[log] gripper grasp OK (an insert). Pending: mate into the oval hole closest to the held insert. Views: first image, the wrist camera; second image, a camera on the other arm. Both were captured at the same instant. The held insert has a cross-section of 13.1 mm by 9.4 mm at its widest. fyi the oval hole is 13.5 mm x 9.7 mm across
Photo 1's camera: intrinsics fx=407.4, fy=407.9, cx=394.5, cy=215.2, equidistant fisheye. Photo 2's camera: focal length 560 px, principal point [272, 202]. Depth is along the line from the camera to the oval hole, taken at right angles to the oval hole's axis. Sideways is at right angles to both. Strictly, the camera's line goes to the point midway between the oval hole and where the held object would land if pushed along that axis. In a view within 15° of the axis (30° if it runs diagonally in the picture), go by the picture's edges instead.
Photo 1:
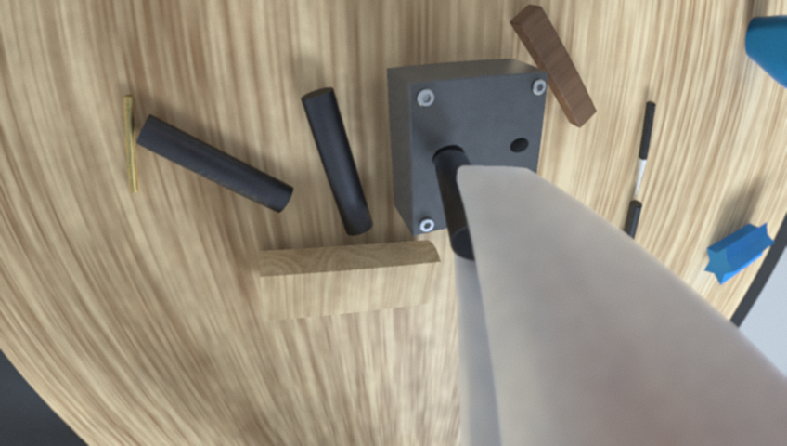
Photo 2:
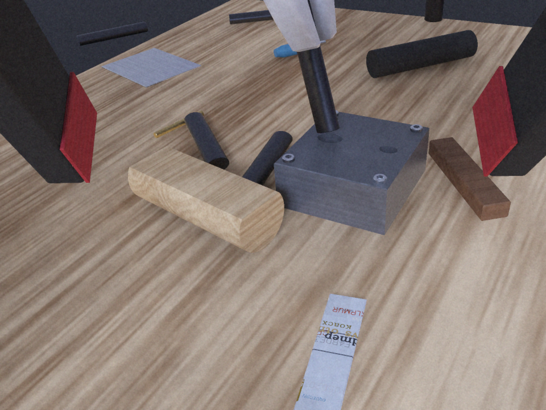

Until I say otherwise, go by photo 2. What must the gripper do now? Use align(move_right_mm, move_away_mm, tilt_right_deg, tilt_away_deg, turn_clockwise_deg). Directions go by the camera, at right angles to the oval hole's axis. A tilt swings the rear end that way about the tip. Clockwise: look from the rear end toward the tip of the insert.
align(0.9, -0.4, 12, -18, -3)

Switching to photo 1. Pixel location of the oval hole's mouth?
[449, 156]

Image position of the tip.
[451, 161]

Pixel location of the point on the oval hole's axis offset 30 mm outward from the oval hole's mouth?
[487, 194]

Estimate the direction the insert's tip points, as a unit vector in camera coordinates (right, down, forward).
[0.03, -0.40, 0.92]

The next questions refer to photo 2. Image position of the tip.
[328, 130]

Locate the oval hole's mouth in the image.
[330, 137]

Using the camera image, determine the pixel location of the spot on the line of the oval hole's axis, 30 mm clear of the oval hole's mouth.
[329, 84]

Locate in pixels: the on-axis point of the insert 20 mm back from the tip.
[319, 92]

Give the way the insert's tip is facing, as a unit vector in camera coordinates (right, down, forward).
[0.26, 0.93, 0.27]

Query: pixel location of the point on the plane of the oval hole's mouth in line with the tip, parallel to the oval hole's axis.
[328, 137]

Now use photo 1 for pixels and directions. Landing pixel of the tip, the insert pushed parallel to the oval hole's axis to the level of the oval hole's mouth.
[446, 157]
